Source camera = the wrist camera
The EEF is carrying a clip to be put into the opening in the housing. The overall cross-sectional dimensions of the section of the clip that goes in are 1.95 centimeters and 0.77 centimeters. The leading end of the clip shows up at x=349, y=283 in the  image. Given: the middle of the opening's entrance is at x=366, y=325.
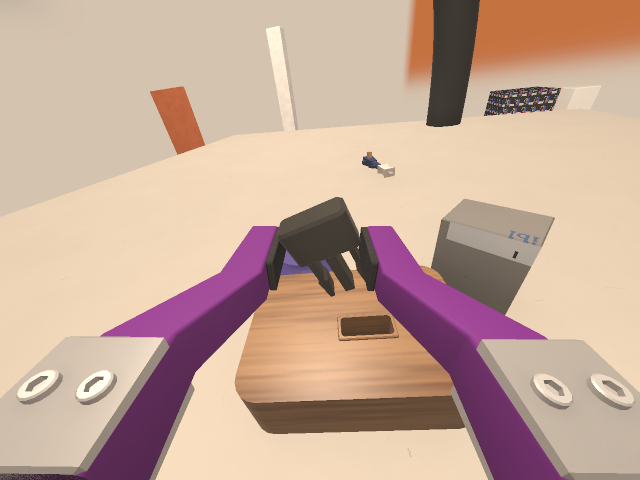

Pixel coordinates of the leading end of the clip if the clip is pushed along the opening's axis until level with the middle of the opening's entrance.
x=350, y=303
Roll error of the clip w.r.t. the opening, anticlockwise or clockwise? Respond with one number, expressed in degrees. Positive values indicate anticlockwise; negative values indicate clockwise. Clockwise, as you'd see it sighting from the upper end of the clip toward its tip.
0
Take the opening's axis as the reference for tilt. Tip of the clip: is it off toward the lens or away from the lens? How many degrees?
Away from the lens, 8°
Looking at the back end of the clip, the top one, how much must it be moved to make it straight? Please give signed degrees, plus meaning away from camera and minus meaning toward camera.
+8°
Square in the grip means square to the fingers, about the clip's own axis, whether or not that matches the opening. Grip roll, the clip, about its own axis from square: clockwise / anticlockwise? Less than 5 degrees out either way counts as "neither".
neither
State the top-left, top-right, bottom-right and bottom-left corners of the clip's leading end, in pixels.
x=329, y=282, x=368, y=269, x=372, y=284, x=330, y=296
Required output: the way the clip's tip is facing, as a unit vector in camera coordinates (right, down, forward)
[0.43, 0.69, 0.58]
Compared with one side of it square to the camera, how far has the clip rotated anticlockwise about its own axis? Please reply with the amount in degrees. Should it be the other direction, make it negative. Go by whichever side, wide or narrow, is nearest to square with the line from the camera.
-18
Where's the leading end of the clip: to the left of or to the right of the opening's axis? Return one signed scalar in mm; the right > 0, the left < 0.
-6
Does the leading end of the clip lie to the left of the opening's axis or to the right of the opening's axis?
left
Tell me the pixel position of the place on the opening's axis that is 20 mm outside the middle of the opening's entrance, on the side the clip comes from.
x=366, y=289
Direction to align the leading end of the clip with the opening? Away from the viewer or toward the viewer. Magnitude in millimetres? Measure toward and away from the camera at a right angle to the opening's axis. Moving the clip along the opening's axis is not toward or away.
toward, 11 mm
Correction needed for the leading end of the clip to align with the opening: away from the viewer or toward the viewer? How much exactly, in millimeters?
toward, 11 mm
